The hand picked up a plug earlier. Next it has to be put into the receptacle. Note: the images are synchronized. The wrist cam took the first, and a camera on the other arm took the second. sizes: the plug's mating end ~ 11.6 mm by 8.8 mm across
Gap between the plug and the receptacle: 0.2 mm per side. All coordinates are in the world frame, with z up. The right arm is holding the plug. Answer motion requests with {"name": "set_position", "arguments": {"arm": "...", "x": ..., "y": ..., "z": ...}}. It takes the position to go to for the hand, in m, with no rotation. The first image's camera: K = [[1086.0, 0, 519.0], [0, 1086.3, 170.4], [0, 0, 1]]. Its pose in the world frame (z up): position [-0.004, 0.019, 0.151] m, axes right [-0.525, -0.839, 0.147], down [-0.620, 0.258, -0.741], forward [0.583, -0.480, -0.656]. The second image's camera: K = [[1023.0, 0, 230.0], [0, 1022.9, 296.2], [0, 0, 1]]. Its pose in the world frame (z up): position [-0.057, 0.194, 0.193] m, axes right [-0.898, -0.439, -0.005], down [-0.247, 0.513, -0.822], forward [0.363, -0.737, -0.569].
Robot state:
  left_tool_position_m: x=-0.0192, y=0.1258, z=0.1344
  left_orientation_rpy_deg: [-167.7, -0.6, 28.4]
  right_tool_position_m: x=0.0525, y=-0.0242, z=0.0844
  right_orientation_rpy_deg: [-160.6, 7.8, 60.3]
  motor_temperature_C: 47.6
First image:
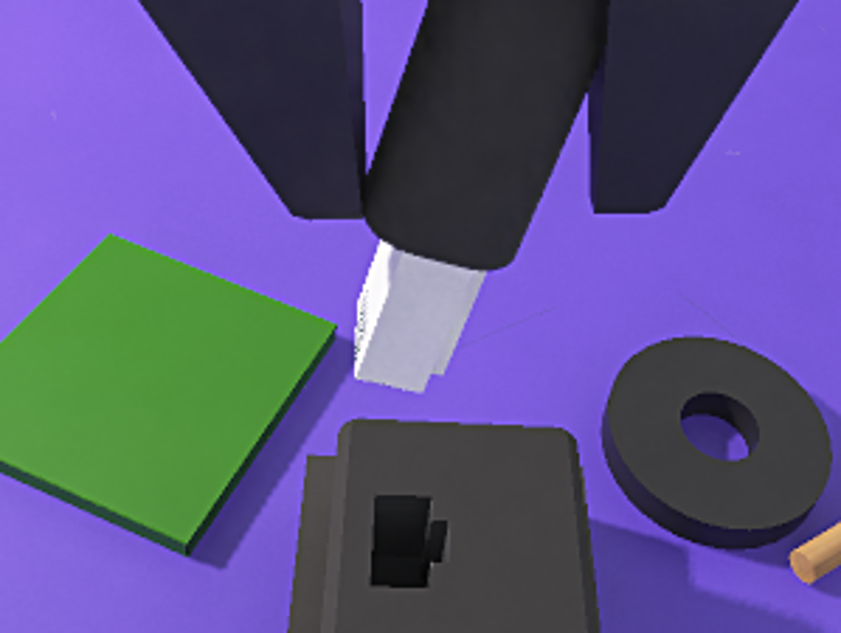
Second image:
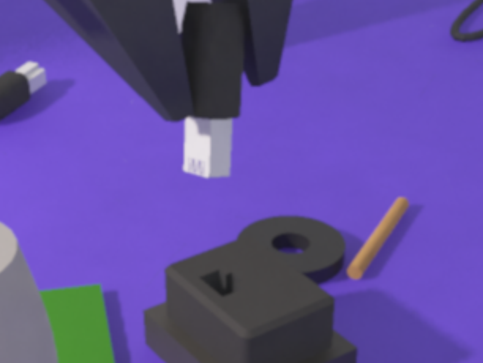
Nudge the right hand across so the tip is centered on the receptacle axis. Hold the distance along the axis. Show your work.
Now at x=0.0525, y=-0.0242, z=0.0844
Move by x=-0.0019, y=-0.0037, z=0.0000
x: 0.0525 - 0.0019 = 0.0506
y: -0.0242 - 0.0037 = -0.0279
z: 0.0844 + 0.0000 = 0.0844
=> {"name": "set_position", "arguments": {"arm": "right", "x": 0.0506, "y": -0.0279, "z": 0.0844}}
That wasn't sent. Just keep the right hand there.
{"name": "set_position", "arguments": {"arm": "right", "x": 0.0525, "y": -0.0242, "z": 0.0844}}
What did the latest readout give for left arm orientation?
[-167.7, -0.6, 28.4]
